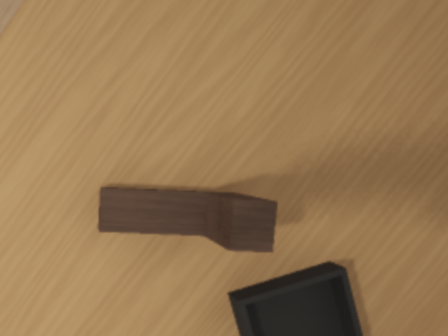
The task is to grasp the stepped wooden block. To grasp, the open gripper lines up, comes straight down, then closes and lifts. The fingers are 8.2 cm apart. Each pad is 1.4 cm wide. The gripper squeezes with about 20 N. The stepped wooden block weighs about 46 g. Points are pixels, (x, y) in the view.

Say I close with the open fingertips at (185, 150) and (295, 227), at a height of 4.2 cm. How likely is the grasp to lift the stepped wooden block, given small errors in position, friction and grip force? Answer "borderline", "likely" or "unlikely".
unlikely
